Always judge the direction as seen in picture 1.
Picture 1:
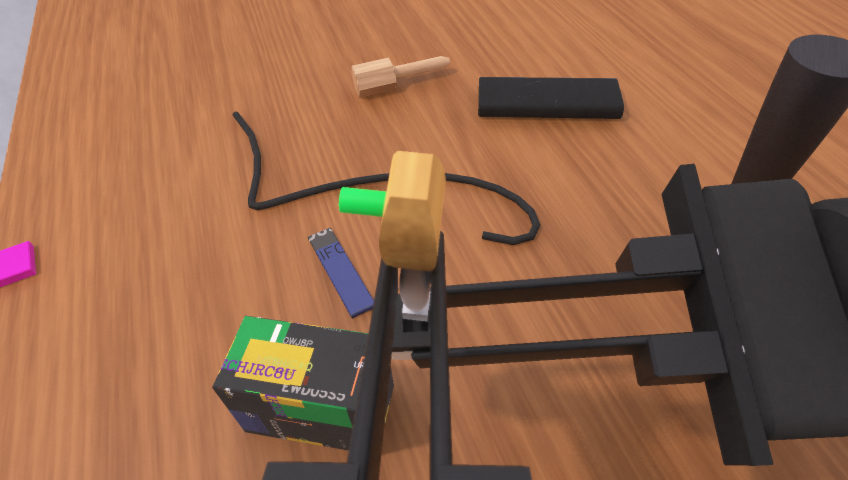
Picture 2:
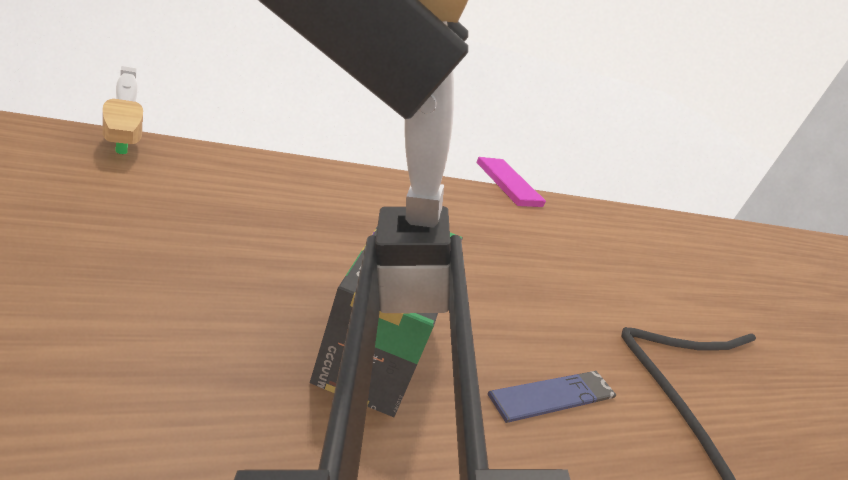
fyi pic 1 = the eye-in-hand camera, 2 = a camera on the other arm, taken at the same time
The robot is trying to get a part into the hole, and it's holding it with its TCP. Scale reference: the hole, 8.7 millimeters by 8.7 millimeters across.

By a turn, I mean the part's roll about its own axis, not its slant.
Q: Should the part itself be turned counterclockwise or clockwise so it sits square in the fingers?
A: Counterclockwise

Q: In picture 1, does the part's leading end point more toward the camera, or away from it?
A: Away
